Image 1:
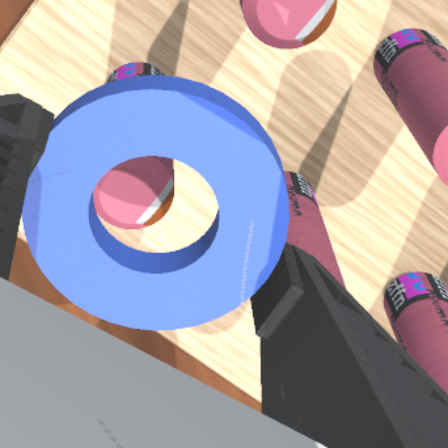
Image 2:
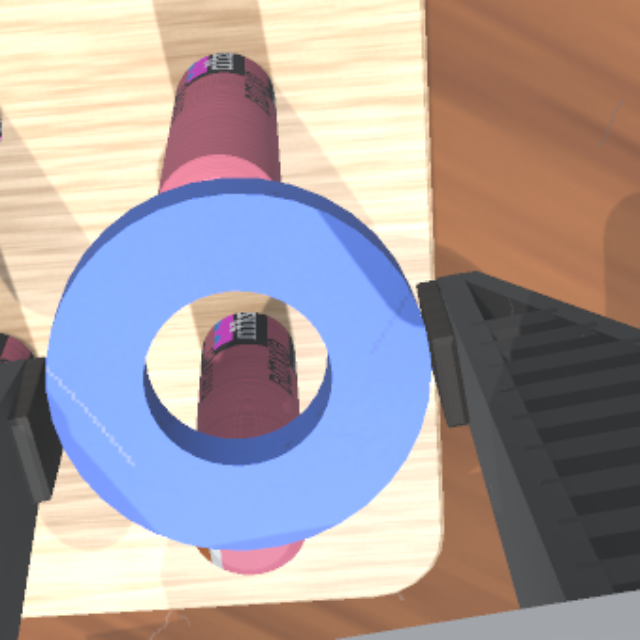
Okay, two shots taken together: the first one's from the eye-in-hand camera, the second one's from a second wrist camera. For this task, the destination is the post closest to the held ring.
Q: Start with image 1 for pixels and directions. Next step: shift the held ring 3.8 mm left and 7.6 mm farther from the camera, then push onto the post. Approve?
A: No. Tilt the held ring's rear end 3° right, pivoting on its leading end. Then make that move, and slide it straight on.

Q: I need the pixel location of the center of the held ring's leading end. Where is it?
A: [155, 197]

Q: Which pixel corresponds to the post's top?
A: [130, 195]

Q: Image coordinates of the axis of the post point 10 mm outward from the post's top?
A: [129, 222]

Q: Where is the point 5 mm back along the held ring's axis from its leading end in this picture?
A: [153, 212]

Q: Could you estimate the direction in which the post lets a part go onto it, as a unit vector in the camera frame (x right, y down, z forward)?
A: [0.06, -0.39, 0.92]

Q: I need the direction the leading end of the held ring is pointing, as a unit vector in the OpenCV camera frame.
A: [0.11, -0.41, 0.91]

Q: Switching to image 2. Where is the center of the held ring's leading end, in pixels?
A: [236, 356]

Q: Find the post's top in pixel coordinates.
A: [218, 222]

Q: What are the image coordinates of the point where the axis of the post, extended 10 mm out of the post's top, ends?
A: [216, 254]

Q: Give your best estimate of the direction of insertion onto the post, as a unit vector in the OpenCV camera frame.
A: [0.06, -0.39, 0.92]

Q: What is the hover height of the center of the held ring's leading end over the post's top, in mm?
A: 17.2

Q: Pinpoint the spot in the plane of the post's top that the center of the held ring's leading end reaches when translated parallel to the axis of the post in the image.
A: [237, 292]

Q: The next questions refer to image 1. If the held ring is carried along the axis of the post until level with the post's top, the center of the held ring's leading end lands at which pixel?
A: [156, 153]
